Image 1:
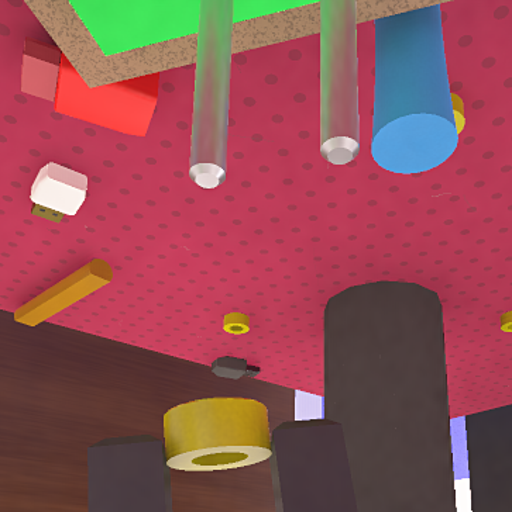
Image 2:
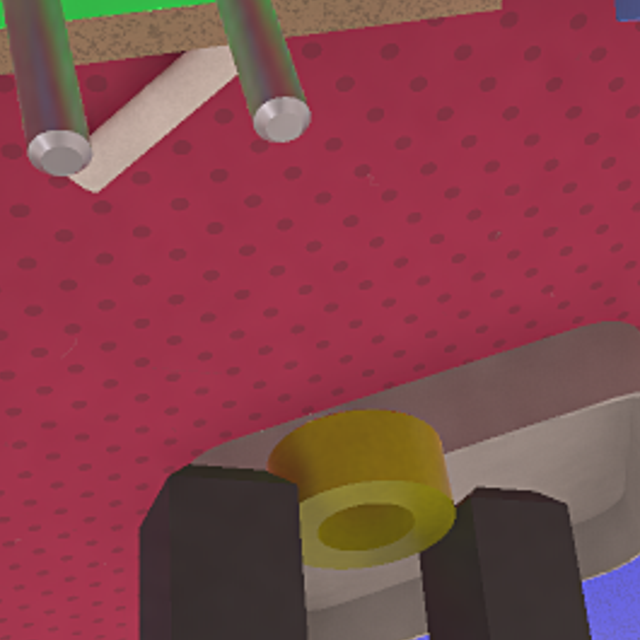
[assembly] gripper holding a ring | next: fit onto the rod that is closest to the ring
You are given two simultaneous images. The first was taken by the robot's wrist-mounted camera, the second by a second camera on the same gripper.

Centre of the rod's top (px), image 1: (207, 180)
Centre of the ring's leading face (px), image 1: (215, 413)
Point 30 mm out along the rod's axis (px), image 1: (198, 343)
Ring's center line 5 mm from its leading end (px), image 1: (218, 444)
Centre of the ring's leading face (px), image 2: (355, 457)
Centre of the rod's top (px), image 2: (284, 127)
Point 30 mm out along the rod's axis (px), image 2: (357, 350)
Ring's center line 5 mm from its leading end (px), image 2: (362, 505)
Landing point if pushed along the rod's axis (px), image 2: (254, 129)
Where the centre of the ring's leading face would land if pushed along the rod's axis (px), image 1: (226, 179)
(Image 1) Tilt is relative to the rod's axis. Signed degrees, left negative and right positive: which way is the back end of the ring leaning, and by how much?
+7.5°
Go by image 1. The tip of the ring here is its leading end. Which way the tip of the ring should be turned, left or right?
It should be turned to the right.
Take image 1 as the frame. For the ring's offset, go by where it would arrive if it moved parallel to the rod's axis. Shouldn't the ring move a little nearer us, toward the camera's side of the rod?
No
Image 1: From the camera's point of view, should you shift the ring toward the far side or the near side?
The far side
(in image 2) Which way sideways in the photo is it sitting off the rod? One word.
left
